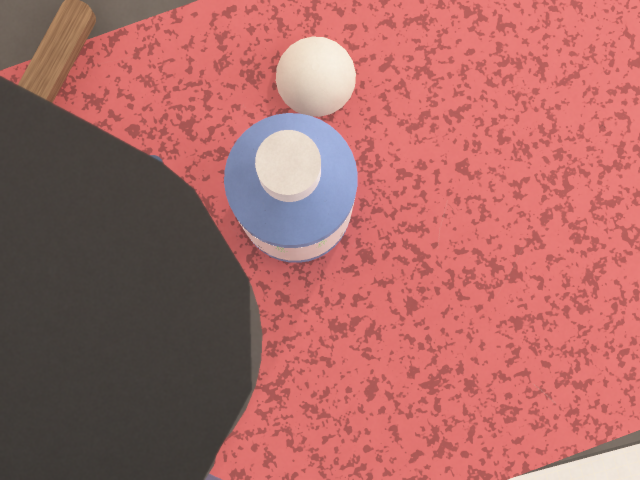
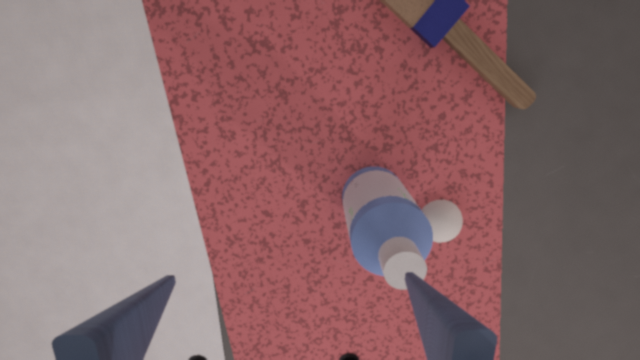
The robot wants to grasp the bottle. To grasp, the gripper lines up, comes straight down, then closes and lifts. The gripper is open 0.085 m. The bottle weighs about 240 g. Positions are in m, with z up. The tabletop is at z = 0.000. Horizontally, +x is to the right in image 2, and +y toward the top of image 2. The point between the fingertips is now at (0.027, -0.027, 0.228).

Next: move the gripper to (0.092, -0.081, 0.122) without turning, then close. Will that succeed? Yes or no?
Yes

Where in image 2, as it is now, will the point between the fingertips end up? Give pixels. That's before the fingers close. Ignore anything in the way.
(395, 259)

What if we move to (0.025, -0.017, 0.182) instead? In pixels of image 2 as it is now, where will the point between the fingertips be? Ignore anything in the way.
(293, 207)

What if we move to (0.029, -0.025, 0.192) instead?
(300, 231)

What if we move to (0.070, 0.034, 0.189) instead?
(394, 100)

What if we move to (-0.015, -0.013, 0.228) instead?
(173, 244)

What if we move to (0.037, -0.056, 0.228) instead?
(317, 341)

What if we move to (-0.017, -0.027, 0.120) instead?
(234, 185)

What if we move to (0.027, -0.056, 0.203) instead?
(295, 303)

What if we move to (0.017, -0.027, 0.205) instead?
(271, 248)
